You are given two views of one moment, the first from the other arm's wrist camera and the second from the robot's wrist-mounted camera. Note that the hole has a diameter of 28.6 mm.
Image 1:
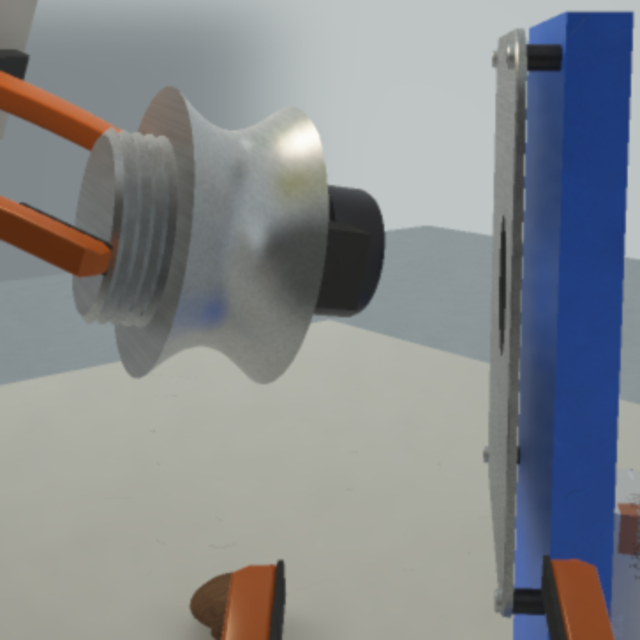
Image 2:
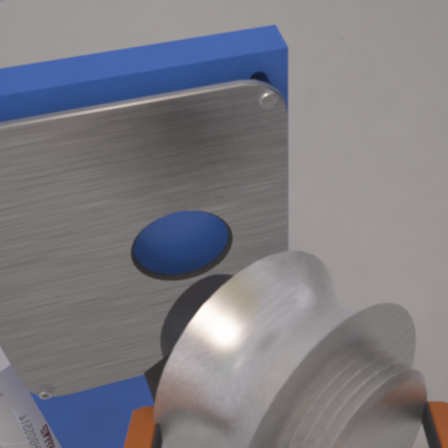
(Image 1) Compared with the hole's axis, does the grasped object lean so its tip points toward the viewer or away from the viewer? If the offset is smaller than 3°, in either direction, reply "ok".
Away

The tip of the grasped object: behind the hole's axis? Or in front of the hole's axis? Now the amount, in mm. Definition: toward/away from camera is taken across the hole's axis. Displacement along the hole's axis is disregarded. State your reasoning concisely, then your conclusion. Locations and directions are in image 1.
Image 1: tip at (357, 253), hole at (502, 285)
Image 2: tip at (202, 320), hole at (182, 247)
Let g be the gap along the axis, d the offset away from image 1's camera, and s the offset downward in image 1
s ≈ -6.3 mm
In image 1 it looks 31.5 mm out along the axis: 1.0 g + 0.05 d = 31.5
In image 2 it looks 0.4 mm across the axis (right is positive): -0.99 d + 0.14 s = 0.4
Solving: g = 31.6 mm, d = -1.3 mm
=> In front, 1.3 mm

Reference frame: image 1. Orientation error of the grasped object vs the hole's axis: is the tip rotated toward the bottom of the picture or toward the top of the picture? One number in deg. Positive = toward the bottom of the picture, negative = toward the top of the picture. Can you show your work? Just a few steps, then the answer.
Tip at (357, 253)
50 mm back along its center line: (127, 228)
If it were straight, that would be at (129, 249)
The difference has a component of 17.9 px toward the top of the picture
At about 4.82 px/mm, that's 17.9 / 4.82 = 3.7 mm
Its rear end leans asin(3.7 / 50) = 4° that way, so its tip points toward the bottom of the picture
=> 4

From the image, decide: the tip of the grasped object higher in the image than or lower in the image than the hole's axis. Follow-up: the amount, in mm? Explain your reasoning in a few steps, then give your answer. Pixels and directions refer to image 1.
Tip at (357, 253), hole at (502, 285)
Gap along the axis ≈ 31.6 mm
Pushed straight in, it lands at (503, 256)
Its miss has a component of 29.1 px toward the top of the picture
Scale that way ≈ 4.63 px/mm
Offset = 29.1 / 4.63 = 6.3 mm
=> Higher, 6.3 mm
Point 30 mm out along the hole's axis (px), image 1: (364, 282)
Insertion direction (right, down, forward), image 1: [1.00, 0.02, -0.05]
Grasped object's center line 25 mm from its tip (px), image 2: (269, 372)
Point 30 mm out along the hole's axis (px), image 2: (203, 329)
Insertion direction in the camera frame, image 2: [-0.29, -0.68, 0.67]
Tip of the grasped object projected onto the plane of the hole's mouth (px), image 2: (180, 232)
